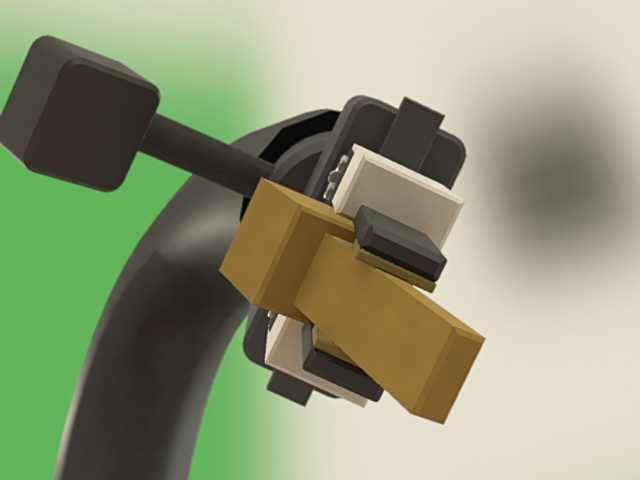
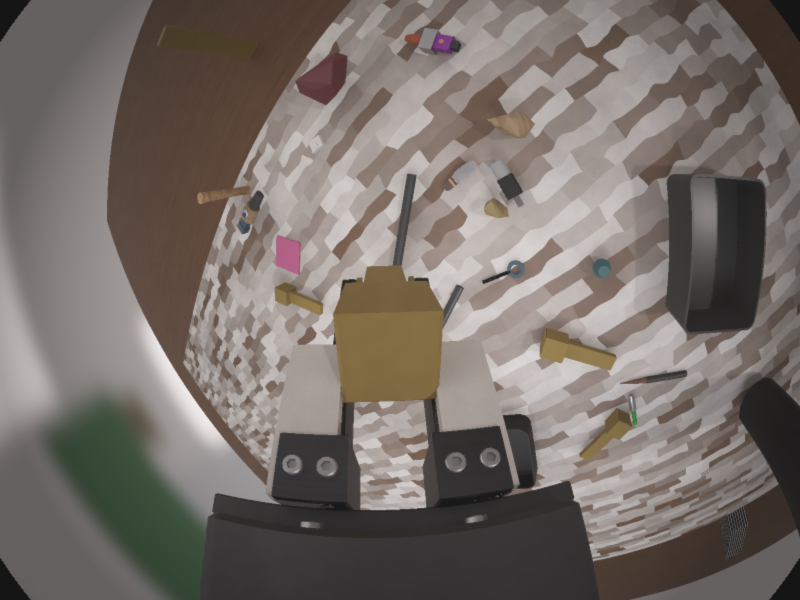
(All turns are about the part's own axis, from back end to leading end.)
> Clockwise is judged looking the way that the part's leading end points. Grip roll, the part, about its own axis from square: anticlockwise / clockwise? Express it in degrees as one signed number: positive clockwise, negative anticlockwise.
0
